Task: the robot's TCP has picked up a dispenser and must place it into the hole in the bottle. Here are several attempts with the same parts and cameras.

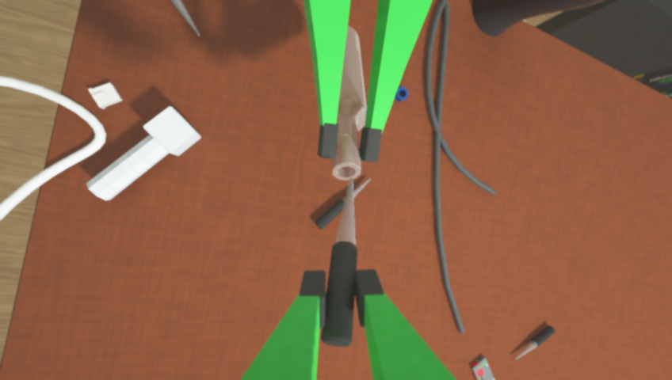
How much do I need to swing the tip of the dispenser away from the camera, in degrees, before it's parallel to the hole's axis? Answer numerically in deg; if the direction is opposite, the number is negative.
-7

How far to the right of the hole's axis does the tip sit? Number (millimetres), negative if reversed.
+2
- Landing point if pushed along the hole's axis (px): (350, 161)

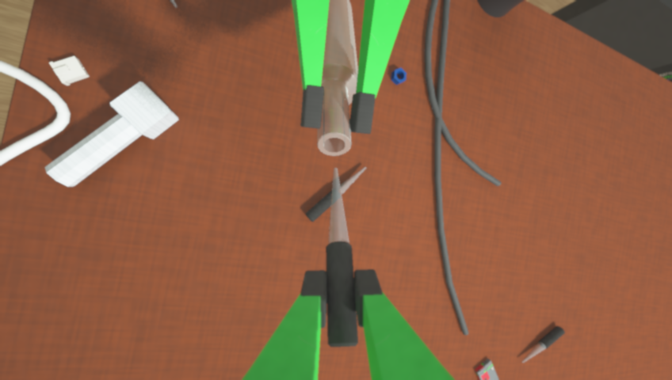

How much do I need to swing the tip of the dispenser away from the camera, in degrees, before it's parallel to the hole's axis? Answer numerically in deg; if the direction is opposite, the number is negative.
+3

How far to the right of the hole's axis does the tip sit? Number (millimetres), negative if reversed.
0
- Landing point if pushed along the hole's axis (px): (335, 154)

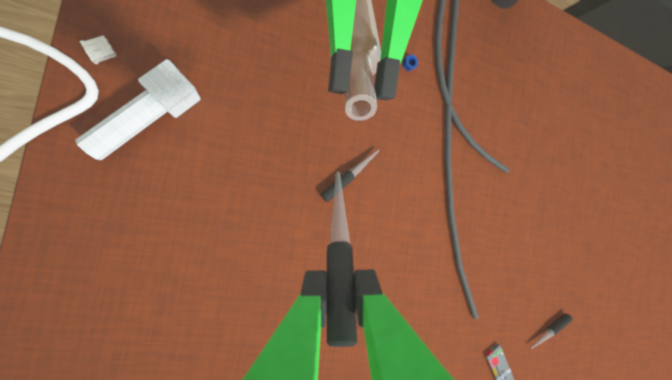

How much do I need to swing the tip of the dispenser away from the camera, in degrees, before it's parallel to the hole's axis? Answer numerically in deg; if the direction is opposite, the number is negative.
0

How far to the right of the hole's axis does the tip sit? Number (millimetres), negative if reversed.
-13
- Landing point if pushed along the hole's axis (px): (336, 131)

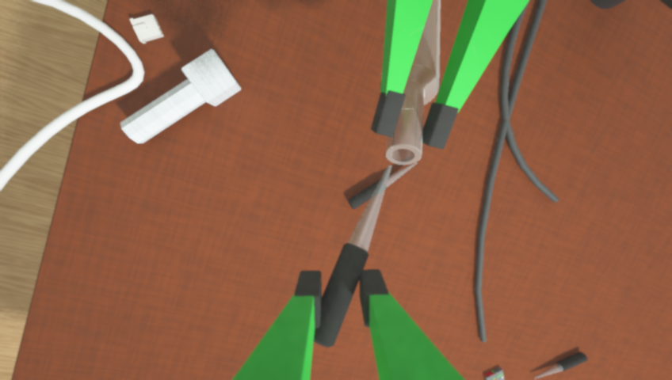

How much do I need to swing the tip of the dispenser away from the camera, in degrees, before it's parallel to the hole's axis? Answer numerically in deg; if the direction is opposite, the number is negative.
+7

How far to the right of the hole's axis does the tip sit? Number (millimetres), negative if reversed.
-5
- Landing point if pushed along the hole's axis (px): (391, 149)

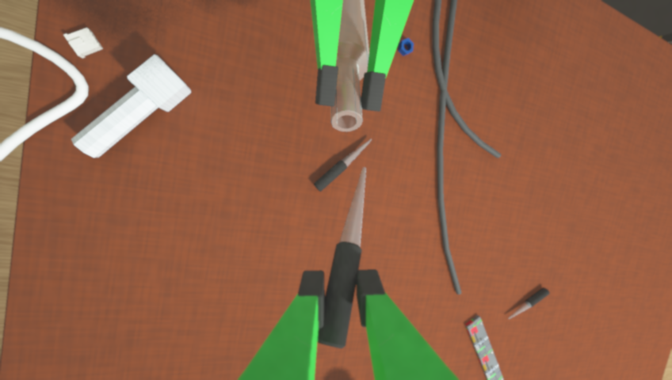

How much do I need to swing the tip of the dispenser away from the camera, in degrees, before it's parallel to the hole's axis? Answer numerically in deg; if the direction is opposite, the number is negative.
-2

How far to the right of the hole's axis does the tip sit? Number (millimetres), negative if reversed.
+7
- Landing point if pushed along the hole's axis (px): (361, 121)

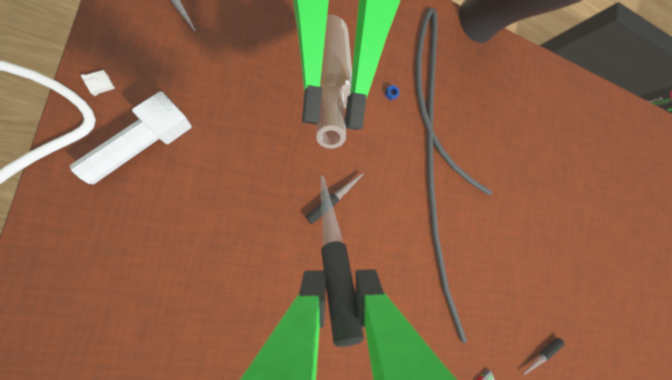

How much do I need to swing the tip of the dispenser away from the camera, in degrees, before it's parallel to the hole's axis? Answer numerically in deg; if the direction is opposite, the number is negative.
+1

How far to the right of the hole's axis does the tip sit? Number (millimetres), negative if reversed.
-4
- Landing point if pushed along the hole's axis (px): (322, 142)

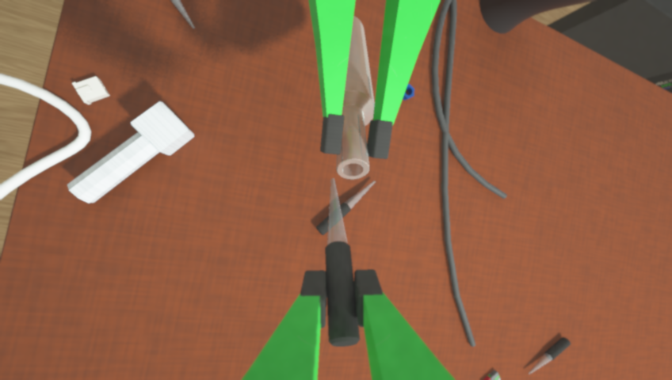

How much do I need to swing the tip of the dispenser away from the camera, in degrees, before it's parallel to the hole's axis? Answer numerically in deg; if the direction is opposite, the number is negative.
-6

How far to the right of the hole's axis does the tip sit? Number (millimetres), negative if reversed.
-10
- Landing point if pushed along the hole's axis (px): (332, 176)

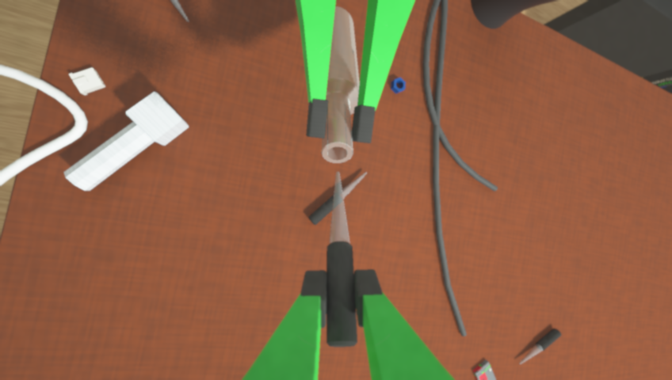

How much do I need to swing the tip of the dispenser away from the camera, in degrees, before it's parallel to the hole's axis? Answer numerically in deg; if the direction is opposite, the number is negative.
0

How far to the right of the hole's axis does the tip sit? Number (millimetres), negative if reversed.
0
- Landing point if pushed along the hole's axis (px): (337, 153)
